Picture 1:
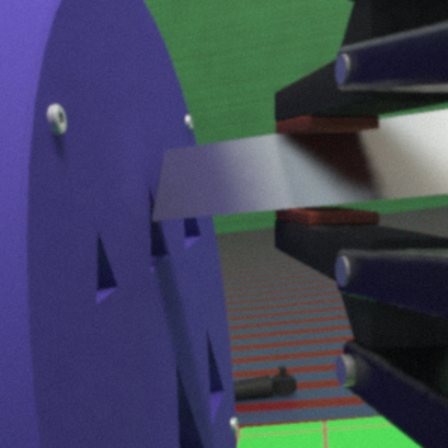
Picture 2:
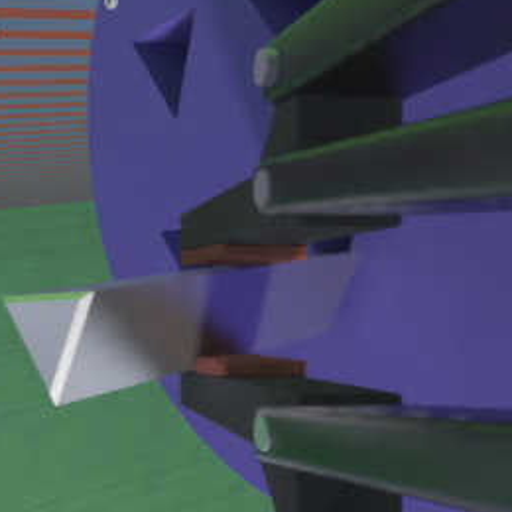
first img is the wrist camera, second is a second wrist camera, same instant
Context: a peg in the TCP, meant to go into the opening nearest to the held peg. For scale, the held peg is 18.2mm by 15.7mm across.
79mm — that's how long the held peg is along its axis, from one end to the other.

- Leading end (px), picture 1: [165, 195]
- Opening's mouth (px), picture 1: [157, 237]
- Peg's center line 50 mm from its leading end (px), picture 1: [383, 171]
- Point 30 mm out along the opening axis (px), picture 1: [286, 221]
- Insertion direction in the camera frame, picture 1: [-0.97, 0.14, 0.20]
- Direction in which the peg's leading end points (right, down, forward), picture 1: [-0.87, 0.11, 0.47]
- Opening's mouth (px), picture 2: [329, 231]
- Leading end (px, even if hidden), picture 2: [324, 280]
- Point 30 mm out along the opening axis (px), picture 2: [212, 248]
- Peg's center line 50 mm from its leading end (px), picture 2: [172, 308]
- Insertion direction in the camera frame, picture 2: [0.87, -0.14, 0.48]
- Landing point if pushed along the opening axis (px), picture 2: [336, 278]
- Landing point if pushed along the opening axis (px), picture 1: [151, 197]
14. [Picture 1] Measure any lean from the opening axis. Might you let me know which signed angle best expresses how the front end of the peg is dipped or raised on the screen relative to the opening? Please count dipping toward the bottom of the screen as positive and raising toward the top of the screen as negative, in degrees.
-1.8°
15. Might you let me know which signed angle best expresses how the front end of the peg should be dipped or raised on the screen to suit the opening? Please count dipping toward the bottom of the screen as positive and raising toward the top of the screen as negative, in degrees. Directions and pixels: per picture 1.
+1.8°
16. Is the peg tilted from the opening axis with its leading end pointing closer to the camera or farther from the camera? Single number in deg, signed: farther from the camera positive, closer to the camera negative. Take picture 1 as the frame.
+16.5
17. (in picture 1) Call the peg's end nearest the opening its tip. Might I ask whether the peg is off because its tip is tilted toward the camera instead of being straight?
No
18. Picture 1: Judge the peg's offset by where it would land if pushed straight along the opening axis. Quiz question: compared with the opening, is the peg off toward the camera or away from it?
Toward it
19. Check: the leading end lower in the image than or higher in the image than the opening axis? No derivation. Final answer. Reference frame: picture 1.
Higher
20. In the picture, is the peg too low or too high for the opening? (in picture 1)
It's too high in the picture.
